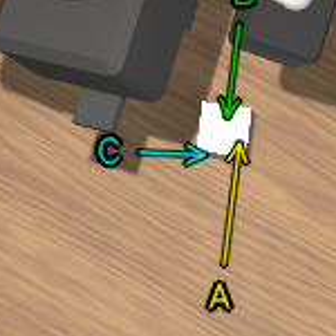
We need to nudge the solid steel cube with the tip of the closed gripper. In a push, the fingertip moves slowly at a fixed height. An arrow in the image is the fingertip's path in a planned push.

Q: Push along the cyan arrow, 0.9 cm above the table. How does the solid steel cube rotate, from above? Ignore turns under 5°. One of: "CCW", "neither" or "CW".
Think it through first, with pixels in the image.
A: The push goes from (139, 152) to (204, 155).
In the image, it goes mostly right.
The center of mass is at (224, 132).
The push's line passes below the center of mass.
Pushing right, below the center of mass, turns it counterclockwise.
Answer: CCW
